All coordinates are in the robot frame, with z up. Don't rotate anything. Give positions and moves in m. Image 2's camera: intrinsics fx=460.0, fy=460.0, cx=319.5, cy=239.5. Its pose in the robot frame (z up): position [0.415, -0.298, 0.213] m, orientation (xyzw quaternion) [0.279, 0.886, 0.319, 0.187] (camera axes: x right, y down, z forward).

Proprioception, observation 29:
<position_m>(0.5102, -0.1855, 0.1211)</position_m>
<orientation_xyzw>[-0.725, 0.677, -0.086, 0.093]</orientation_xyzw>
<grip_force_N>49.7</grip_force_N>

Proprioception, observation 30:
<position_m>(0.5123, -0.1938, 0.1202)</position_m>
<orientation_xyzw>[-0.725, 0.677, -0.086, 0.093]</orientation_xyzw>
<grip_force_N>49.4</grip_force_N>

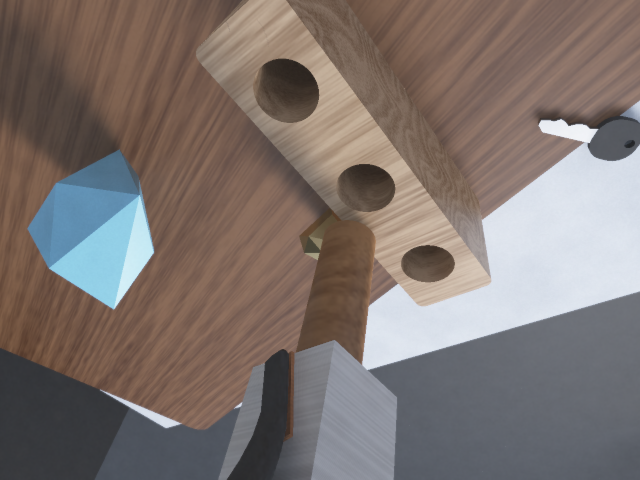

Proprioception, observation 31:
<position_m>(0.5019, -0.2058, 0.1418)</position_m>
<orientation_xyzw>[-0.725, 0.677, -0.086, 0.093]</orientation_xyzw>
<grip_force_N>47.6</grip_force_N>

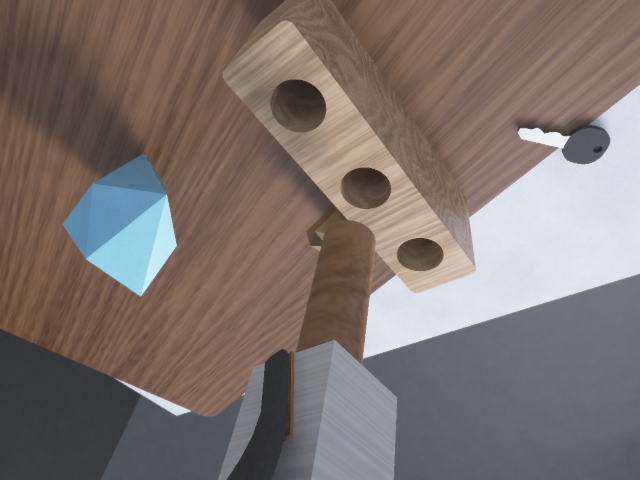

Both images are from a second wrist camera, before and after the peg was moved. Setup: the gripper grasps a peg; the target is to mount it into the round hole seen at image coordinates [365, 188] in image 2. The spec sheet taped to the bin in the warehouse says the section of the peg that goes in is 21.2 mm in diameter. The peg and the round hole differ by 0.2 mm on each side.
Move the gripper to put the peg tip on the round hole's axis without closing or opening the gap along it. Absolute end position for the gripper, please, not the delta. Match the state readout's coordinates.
(0.4928, -0.2109, 0.1418)
